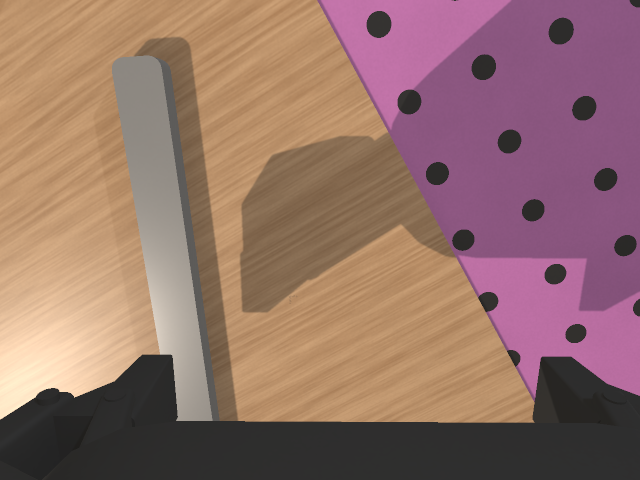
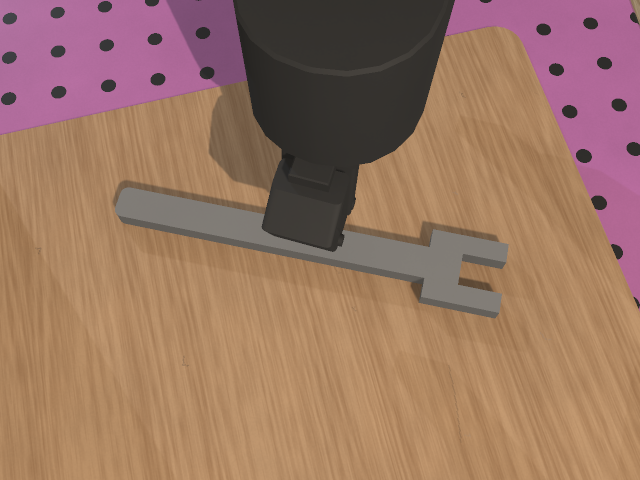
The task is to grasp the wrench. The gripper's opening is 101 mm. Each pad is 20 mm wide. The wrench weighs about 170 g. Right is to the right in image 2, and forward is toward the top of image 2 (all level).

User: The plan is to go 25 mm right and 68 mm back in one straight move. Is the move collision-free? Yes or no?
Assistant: Yes
